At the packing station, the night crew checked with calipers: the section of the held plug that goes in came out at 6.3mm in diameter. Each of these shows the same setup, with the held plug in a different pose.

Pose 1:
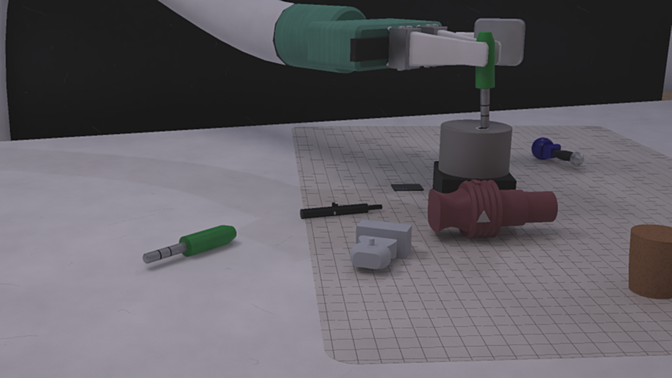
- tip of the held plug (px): (484, 127)

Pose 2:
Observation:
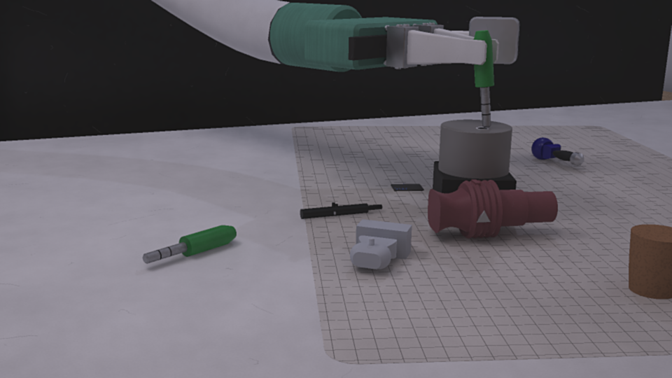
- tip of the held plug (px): (486, 126)

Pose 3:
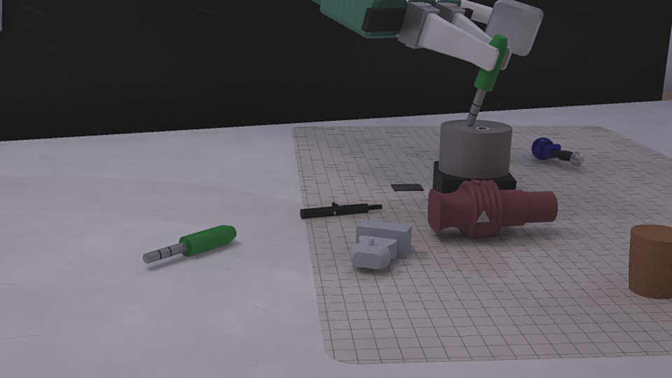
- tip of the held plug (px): (469, 125)

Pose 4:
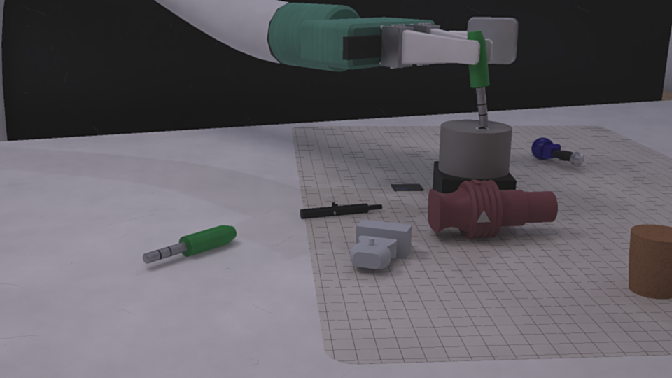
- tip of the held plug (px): (484, 127)

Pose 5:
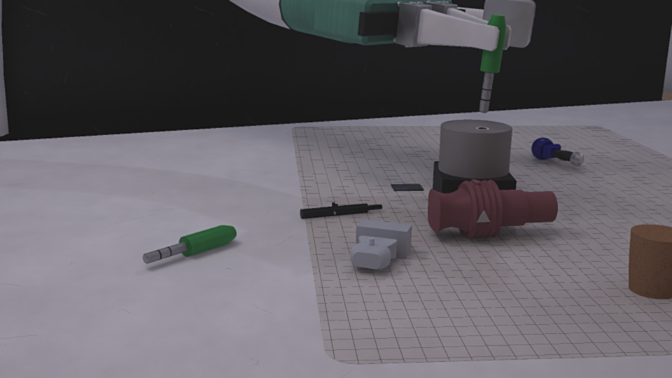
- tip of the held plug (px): (483, 112)

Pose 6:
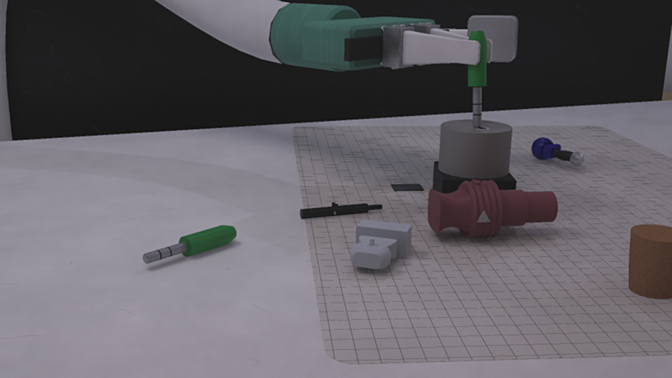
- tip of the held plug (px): (477, 127)

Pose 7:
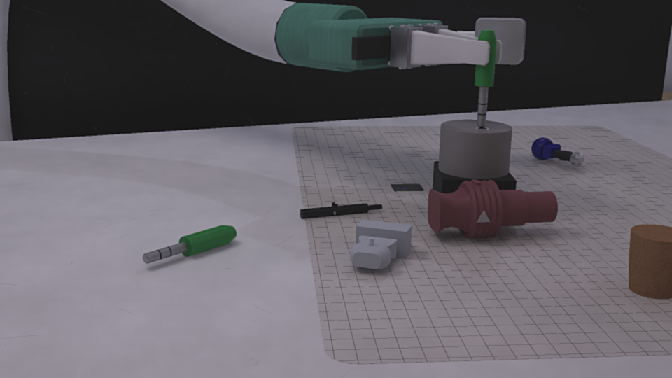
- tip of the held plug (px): (481, 126)

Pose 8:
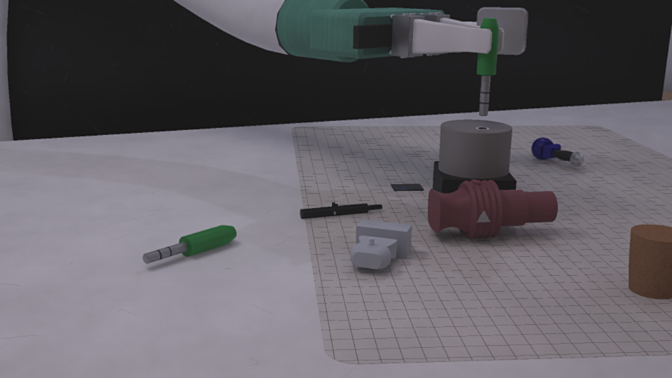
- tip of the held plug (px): (483, 115)
